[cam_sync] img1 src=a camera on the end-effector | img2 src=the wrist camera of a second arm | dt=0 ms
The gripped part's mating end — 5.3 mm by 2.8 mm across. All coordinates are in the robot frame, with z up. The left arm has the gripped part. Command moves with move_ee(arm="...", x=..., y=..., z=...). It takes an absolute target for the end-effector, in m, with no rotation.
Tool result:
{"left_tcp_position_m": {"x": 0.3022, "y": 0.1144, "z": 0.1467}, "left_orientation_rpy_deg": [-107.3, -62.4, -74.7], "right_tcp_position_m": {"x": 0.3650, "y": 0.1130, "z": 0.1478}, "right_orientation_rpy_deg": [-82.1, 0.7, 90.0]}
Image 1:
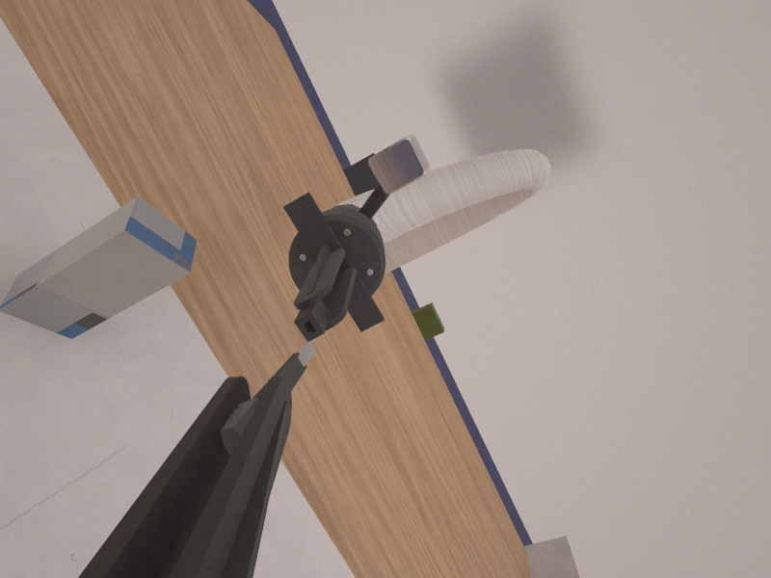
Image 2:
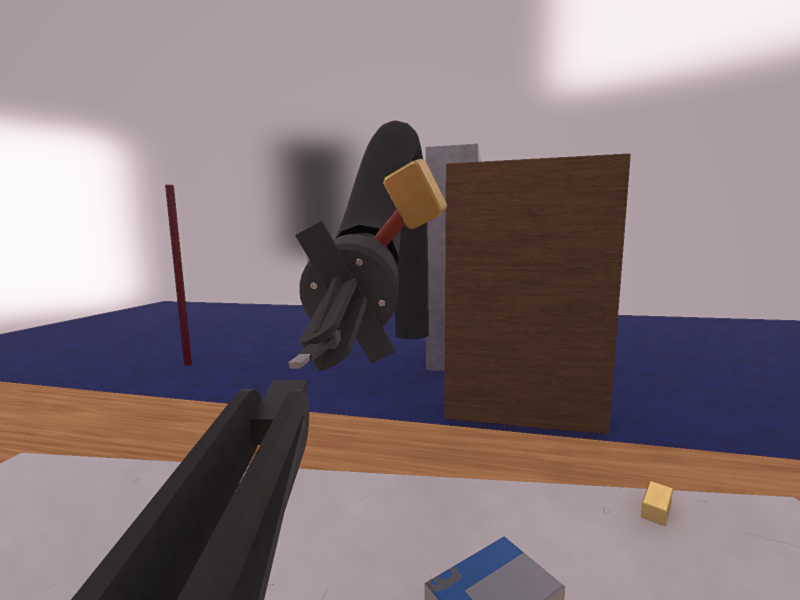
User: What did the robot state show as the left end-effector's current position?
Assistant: {"x": 0.3022, "y": 0.1144, "z": 0.1467}
